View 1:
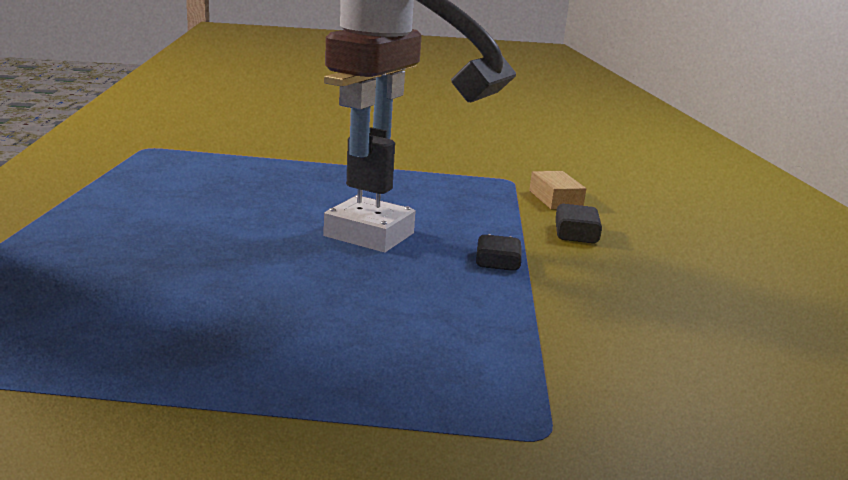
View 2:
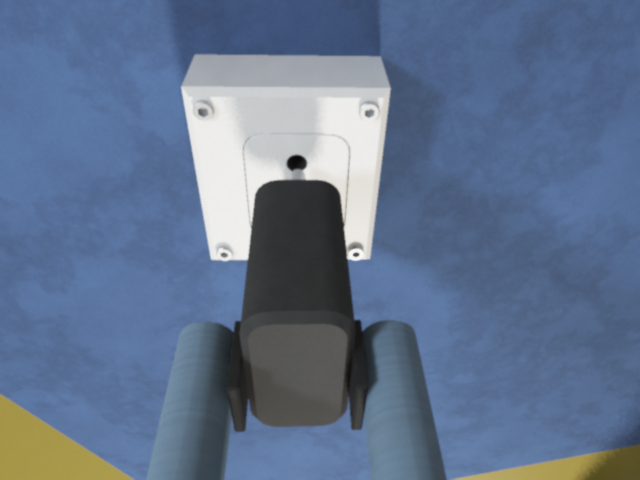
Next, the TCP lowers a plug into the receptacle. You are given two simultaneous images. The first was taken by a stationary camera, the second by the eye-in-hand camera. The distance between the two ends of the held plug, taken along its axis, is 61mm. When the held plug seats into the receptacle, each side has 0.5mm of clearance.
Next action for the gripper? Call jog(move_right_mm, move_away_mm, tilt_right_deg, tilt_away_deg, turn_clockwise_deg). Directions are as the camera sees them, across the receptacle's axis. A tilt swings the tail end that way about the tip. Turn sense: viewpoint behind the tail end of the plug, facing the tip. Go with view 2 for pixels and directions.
jog(-0.3, -0.2, 0, 0, 0)
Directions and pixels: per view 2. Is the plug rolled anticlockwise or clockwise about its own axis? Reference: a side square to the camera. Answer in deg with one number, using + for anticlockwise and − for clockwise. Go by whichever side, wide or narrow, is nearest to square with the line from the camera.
0
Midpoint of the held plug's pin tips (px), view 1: [368, 204]
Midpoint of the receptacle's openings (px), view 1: [368, 210]
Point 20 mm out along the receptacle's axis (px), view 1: [369, 189]
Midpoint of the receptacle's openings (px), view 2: [297, 190]
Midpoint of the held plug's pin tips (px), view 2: [298, 201]
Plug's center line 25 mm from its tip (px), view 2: [298, 259]
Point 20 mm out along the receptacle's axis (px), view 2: [296, 232]
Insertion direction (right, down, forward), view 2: [-0.03, -0.66, 0.75]
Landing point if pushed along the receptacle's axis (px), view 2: [298, 190]
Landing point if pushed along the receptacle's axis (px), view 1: [368, 210]
